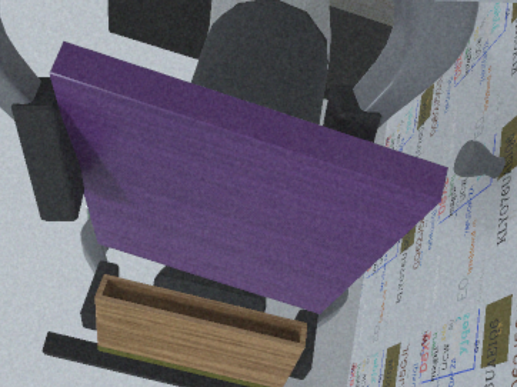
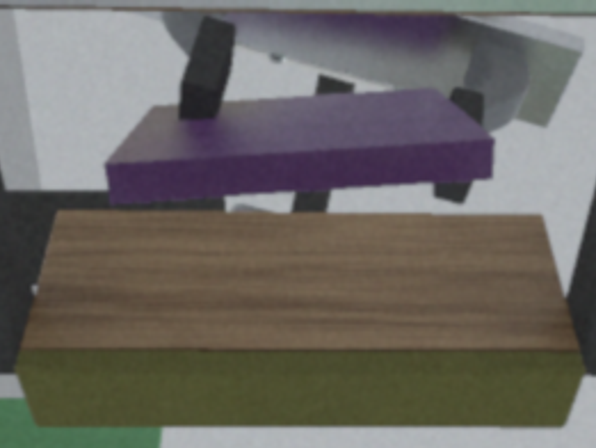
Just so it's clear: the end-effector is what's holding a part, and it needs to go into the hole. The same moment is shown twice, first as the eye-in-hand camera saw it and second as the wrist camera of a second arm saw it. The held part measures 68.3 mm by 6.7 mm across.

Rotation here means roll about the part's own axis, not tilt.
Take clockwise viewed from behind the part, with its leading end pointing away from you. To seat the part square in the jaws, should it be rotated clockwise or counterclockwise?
counterclockwise
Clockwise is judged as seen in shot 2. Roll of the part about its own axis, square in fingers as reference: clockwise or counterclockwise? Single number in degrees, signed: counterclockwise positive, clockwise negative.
17
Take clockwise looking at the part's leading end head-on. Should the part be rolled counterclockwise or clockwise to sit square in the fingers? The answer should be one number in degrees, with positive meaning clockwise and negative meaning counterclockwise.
17
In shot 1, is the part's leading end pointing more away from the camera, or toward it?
away
